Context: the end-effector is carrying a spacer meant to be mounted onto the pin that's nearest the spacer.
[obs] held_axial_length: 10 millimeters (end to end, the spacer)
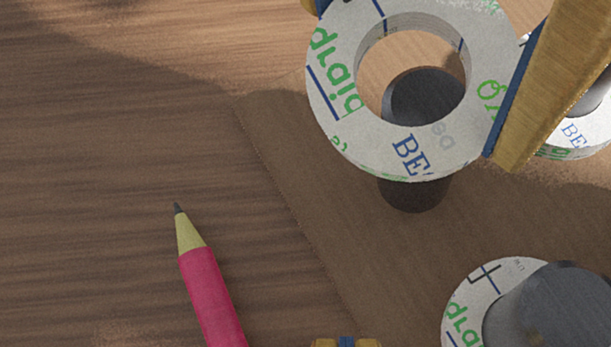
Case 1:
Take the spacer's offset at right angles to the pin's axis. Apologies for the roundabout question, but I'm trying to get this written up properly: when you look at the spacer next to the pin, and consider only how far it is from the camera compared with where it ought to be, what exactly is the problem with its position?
It's too close to the camera

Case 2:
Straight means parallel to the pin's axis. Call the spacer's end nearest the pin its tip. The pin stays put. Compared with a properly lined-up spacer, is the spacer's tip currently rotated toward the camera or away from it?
The tip is rotated 14° away from the camera.

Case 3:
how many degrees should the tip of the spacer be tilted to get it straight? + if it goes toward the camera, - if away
+14°

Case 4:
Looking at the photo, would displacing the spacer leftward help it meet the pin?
No

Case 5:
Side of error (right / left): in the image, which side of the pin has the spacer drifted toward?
Left
